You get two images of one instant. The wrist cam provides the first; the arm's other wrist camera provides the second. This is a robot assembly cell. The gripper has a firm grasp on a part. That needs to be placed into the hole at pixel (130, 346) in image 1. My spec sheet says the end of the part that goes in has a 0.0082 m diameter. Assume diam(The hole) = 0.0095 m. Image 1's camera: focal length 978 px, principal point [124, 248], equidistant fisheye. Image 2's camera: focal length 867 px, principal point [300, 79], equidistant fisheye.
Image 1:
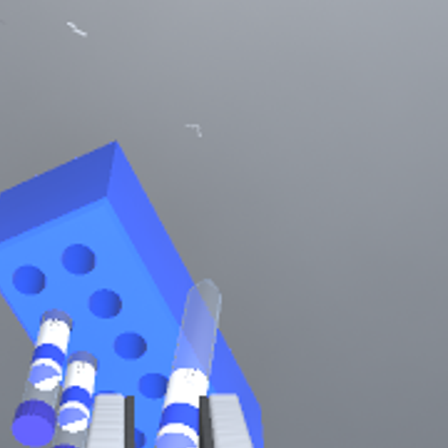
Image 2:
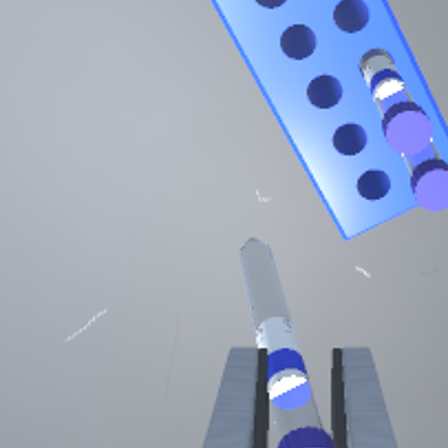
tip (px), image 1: [207, 281]
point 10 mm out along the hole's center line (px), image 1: [128, 367]
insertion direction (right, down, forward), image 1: [0.06, -0.48, 0.87]
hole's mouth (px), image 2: [324, 91]
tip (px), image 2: [252, 240]
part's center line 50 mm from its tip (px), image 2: [281, 355]
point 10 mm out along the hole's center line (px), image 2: [328, 105]
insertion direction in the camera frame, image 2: [-0.06, -0.32, 0.95]
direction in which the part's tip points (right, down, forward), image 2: [-0.17, -0.31, 0.94]
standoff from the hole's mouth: 19.0 mm
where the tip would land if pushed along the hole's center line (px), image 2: [251, 207]
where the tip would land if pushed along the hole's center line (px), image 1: [206, 244]

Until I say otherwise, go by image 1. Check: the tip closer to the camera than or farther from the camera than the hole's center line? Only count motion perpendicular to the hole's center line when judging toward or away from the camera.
closer

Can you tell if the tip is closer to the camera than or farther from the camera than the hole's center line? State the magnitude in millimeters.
closer, 33.3 mm

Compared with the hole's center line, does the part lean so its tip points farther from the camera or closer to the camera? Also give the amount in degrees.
0°

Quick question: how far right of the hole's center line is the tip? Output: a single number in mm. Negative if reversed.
19.3

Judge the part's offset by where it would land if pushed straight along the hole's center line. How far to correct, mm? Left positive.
19.3 mm

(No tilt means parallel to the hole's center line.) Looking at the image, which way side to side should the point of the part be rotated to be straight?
Left

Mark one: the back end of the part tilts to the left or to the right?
left
